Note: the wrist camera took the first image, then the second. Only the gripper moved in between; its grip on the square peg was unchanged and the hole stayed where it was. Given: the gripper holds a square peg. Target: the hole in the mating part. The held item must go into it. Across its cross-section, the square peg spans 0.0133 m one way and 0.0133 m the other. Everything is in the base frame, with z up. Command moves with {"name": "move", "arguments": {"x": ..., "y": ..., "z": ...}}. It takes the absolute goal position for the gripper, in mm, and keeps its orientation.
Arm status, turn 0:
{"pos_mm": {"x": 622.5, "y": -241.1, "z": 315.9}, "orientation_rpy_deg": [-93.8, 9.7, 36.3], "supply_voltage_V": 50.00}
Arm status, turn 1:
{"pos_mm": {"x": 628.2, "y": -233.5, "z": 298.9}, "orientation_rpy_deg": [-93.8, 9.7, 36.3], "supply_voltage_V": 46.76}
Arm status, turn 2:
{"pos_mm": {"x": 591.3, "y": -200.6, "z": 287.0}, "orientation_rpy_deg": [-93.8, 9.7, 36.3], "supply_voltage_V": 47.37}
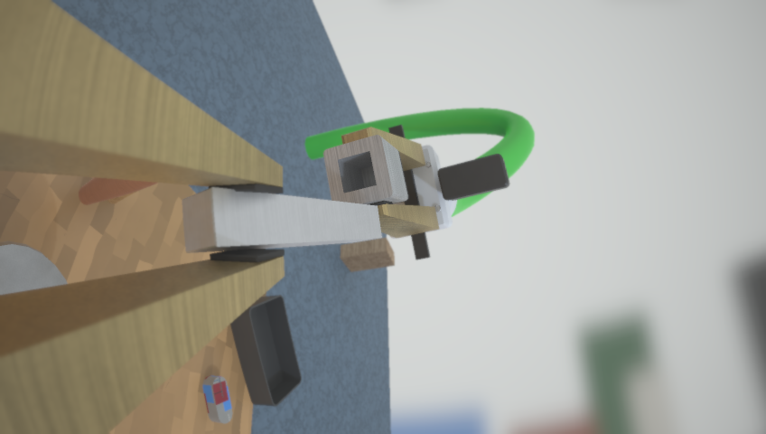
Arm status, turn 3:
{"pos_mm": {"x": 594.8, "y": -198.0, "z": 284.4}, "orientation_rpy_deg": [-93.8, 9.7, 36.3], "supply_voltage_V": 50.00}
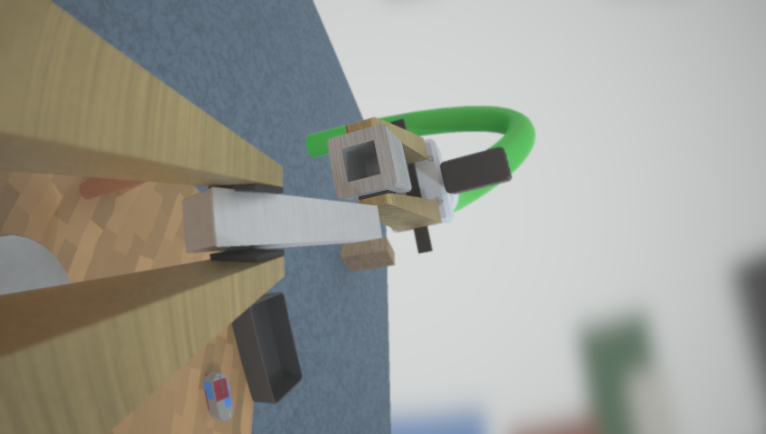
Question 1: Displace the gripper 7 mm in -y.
{"name": "move", "arguments": {"x": 594.8, "y": -205.0, "z": 284.4}}
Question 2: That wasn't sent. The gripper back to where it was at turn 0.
{"name": "move", "arguments": {"x": 622.5, "y": -241.1, "z": 315.9}}
